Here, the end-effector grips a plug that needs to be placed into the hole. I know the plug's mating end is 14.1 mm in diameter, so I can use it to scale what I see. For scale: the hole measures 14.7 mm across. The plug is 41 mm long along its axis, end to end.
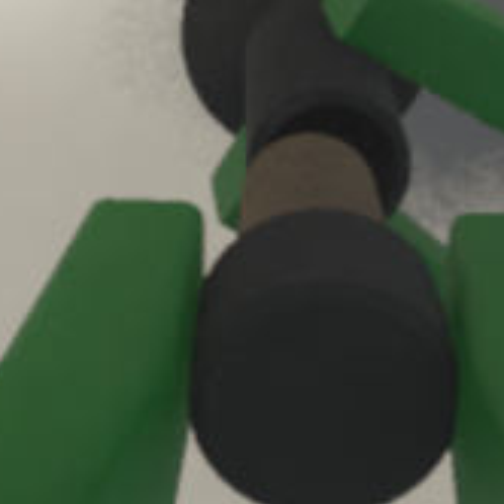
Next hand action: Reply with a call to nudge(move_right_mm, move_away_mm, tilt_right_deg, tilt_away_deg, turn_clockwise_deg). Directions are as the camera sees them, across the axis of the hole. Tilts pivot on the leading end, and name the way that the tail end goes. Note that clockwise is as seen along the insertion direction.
nudge(2.5, 2.3, 1, 0, 0)
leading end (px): [308, 198]
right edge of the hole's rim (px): [397, 160]
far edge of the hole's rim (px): [338, 232]
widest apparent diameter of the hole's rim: 137 px
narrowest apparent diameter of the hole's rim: 128 px
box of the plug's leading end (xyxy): [241, 134, 375, 259]
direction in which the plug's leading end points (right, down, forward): [-0.05, -0.47, 0.88]
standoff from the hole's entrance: 12.7 mm
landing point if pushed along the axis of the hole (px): [303, 153]
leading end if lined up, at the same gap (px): [337, 216]
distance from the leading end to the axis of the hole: 3.4 mm
